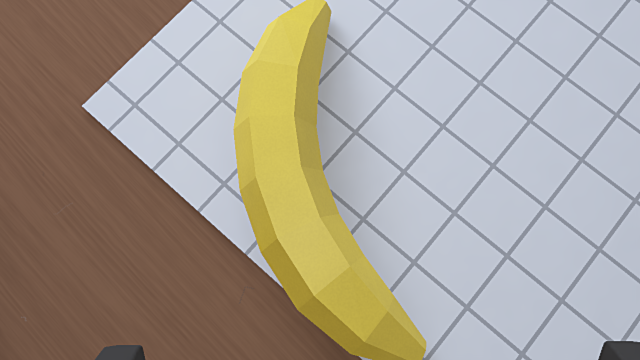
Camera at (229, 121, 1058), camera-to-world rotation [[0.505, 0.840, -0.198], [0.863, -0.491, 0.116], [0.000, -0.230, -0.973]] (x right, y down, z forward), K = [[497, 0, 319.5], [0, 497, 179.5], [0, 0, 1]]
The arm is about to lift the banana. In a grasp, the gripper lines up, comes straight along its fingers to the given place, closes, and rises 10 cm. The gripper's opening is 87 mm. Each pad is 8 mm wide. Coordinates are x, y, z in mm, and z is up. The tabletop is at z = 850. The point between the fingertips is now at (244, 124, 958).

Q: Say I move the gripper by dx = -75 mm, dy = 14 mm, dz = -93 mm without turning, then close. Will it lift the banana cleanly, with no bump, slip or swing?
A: Yes.
